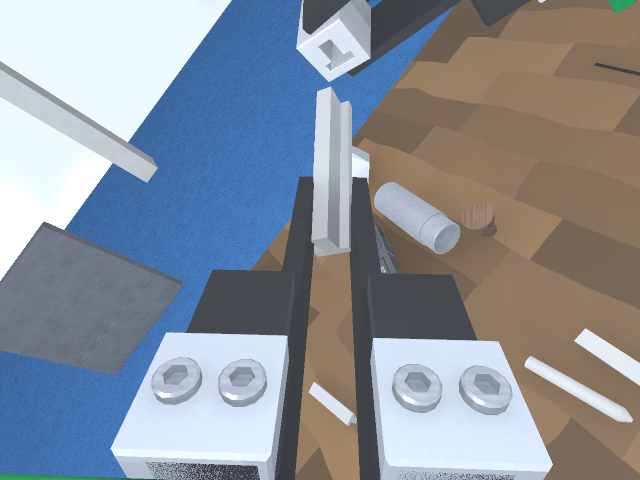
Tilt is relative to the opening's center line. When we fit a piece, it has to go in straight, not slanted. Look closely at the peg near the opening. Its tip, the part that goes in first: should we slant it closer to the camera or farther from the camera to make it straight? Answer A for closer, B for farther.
A
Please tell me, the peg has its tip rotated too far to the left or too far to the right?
Too far to the left.
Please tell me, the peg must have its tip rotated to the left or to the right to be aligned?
To the right.
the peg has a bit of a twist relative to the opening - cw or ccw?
cw
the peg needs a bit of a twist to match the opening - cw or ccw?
ccw
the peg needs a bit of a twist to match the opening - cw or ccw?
ccw
